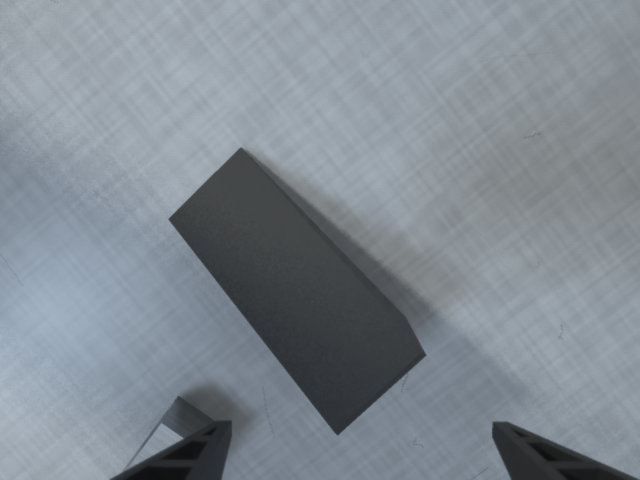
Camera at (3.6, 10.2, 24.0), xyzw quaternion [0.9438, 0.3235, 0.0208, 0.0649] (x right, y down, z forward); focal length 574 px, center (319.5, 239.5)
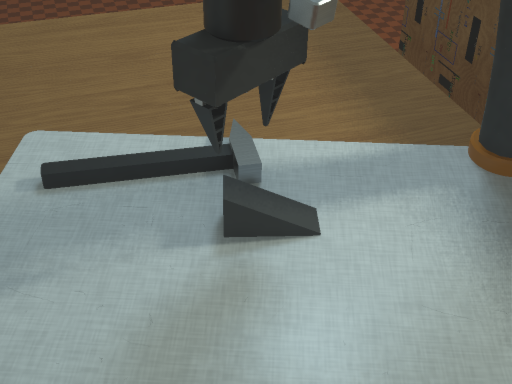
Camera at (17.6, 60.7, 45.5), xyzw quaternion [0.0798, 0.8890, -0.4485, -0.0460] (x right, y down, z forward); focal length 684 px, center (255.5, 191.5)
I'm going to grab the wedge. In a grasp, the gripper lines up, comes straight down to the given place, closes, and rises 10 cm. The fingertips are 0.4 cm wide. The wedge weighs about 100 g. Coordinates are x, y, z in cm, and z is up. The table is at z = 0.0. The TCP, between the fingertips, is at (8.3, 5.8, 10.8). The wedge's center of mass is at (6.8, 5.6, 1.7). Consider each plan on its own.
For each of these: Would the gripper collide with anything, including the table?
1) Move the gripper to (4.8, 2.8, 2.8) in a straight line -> Yes
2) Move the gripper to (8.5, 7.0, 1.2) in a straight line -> Yes
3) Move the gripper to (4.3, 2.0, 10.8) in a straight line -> No
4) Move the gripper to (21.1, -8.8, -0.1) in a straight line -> Yes
